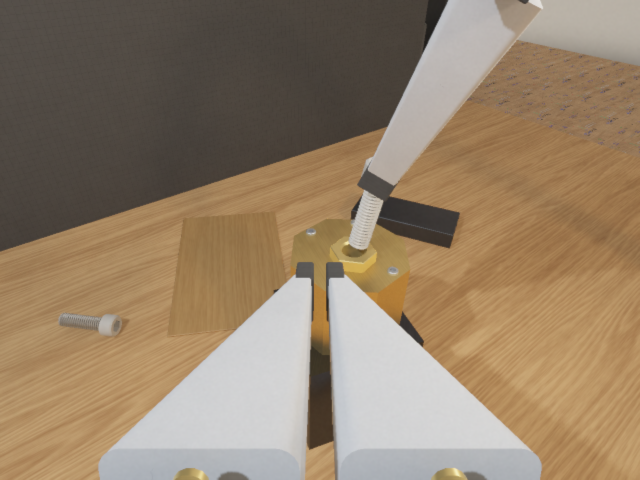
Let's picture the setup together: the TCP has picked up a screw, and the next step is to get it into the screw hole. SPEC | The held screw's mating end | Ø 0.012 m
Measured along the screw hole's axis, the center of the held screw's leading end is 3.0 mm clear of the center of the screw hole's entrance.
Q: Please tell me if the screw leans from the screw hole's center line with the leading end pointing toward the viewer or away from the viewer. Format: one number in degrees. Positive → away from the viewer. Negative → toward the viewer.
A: -5

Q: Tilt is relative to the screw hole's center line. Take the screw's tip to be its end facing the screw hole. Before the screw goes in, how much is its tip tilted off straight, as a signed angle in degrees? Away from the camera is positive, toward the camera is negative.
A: -5°

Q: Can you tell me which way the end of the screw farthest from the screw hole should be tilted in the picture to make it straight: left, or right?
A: Left

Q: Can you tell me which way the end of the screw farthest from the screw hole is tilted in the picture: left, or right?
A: Right
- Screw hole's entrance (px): (353, 249)
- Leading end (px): (358, 243)
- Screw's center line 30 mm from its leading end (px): (372, 198)
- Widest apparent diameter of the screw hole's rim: 23 px
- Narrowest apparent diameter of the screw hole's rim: 14 px
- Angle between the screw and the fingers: 15 degrees
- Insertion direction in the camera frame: [-0.02, 0.80, 0.60]
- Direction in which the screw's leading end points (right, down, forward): [-0.22, 0.82, 0.54]
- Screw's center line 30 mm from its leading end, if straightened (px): (362, 198)
